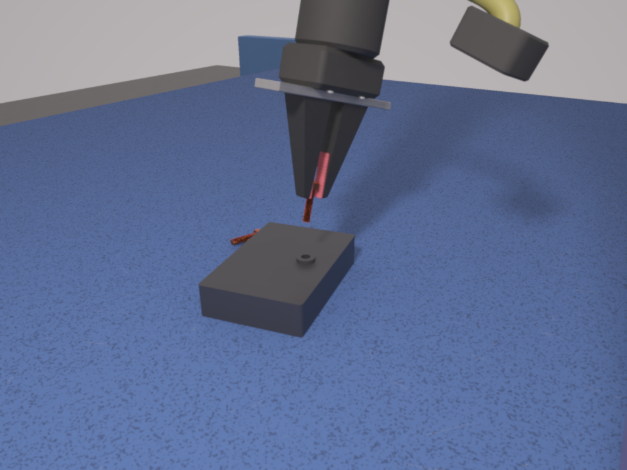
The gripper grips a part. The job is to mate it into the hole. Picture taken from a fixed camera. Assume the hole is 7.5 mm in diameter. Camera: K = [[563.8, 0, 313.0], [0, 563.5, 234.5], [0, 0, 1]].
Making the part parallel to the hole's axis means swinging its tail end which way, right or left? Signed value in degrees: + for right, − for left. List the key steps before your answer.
Bottom at x=306, y=221
10 mm back along its center line: x=308, y=208
If it were straight, that would be at x=305, y=209
The difference has a component of 2.4 px right
At about 1.35 px/mm, that's 2.4 / 1.35 = 1.8 mm
Its tail end leans asin(1.8 / 10) = 10° that way, so its bottom points left
Answer: -10
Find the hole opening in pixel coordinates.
x=305, y=256
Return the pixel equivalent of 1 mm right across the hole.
1.3
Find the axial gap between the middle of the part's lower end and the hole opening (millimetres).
28.9 mm
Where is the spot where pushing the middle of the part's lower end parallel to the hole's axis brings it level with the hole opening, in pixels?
x=306, y=256
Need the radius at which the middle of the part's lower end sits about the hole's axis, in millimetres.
0.9 mm
